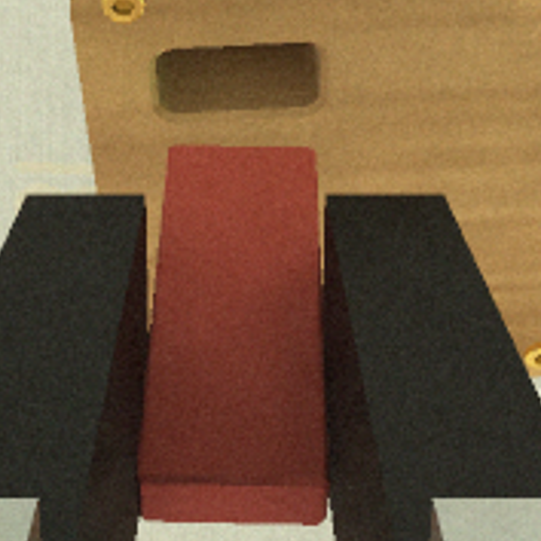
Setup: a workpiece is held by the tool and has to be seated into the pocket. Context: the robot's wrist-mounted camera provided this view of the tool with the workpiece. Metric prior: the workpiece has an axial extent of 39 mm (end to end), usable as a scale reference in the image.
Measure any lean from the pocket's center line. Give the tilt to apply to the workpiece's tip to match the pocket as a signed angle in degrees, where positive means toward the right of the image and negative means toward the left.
-4°
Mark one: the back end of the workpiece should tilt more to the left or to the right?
right
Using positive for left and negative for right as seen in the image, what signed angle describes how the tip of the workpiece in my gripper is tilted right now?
-4°
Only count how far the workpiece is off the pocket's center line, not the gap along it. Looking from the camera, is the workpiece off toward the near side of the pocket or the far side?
Far side
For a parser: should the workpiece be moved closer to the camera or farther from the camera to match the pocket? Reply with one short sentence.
It should be moved closer to the camera.
